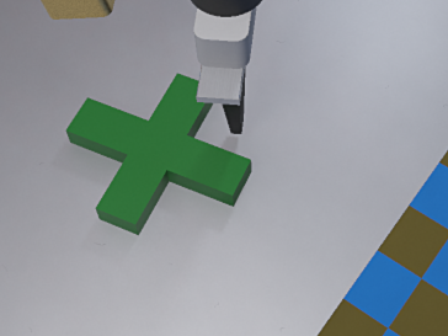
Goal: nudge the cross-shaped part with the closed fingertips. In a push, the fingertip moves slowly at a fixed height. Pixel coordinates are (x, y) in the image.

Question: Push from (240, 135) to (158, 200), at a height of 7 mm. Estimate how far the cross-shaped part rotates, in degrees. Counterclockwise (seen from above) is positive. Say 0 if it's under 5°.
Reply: -45
